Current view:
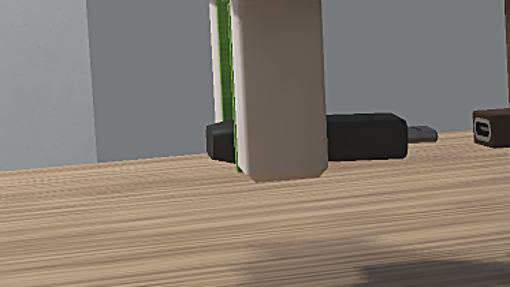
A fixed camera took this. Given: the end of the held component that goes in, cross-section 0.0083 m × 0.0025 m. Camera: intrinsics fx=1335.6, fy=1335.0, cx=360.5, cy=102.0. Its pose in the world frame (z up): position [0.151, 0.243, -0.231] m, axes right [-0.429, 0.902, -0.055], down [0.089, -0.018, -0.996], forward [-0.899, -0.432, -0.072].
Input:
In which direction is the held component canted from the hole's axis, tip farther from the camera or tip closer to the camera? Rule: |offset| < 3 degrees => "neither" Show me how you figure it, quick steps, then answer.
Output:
If it were straight, the held component would be seen about 73° from end-on
It's seen about 73° from end-on
Its tail end leans 73 - 73 = 0°
Final answer: neither
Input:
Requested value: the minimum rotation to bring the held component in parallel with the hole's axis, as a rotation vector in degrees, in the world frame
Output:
[2, 1, -1]
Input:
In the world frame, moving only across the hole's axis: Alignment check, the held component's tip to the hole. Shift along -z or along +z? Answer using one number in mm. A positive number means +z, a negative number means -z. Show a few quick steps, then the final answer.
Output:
Move down in the image ≈ -0.1 mm, along [0.08, 0.06, -0.99]
Move farther from the camera ≈ 0.9 mm, along [-0.77, -0.63, -0.10]
z: -0.1 × -0.99 + 0.9 × -0.1 = 0.0 mm
Final answer: 0.0
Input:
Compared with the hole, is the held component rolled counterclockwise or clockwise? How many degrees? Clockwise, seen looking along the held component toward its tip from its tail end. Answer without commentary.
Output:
4 degrees clockwise
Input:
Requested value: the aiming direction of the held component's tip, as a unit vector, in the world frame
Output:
[-0.64, 0.77, -0.04]
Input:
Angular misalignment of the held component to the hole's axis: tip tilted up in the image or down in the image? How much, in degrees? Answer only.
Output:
2 degrees down
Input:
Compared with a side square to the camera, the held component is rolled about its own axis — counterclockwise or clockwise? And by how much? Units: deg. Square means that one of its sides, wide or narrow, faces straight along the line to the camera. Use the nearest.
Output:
10 degrees clockwise
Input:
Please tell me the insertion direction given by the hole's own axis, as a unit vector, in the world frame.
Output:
[-0.63, 0.77, 0.00]
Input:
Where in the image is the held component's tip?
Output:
(432, 133)
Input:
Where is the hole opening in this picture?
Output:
(482, 129)
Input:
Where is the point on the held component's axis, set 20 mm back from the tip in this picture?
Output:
(336, 137)
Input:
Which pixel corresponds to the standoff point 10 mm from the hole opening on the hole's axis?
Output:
(435, 133)
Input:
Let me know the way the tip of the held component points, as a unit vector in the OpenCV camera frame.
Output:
[0.97, -0.03, 0.25]
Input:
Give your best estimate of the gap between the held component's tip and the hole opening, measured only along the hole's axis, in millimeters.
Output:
11.1
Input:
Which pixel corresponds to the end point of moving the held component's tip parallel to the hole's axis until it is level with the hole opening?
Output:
(483, 129)
